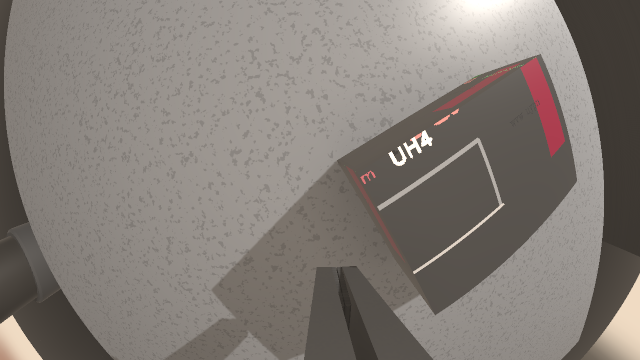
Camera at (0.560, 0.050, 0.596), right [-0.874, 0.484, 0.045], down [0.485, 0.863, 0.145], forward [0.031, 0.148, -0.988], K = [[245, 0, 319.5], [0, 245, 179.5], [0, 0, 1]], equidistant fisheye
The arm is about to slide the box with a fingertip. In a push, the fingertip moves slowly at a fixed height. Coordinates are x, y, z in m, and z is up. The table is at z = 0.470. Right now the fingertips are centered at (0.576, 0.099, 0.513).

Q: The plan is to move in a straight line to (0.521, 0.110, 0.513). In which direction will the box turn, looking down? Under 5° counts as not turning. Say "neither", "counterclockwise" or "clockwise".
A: counterclockwise
